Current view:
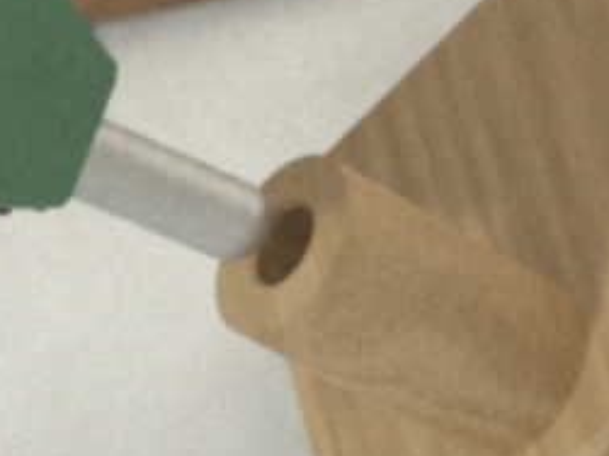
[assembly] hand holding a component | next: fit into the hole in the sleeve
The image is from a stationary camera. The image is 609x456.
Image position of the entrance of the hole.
(281, 243)
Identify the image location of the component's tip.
(265, 235)
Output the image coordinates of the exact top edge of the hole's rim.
(302, 205)
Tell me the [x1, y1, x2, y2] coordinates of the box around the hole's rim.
[251, 204, 311, 283]
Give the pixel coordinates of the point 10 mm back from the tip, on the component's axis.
(152, 185)
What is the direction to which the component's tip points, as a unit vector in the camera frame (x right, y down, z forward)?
[0.78, 0.41, 0.47]
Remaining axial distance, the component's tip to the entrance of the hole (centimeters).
0.16 cm
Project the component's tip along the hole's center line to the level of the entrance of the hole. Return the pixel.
(281, 243)
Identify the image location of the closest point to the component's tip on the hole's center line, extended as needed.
(265, 235)
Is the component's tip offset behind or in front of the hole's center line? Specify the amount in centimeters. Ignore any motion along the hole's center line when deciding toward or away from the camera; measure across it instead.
0.00 cm
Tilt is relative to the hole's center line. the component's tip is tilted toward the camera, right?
yes
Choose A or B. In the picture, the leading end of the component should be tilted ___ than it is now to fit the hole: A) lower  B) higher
A
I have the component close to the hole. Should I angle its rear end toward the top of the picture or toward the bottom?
Top
